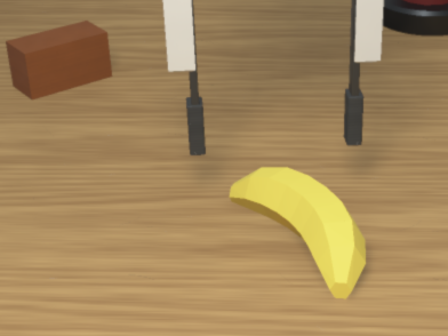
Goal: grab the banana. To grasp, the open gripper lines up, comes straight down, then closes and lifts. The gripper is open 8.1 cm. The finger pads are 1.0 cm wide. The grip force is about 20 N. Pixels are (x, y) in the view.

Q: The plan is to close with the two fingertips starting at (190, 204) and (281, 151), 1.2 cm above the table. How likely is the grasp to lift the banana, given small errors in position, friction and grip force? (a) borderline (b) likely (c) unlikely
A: c
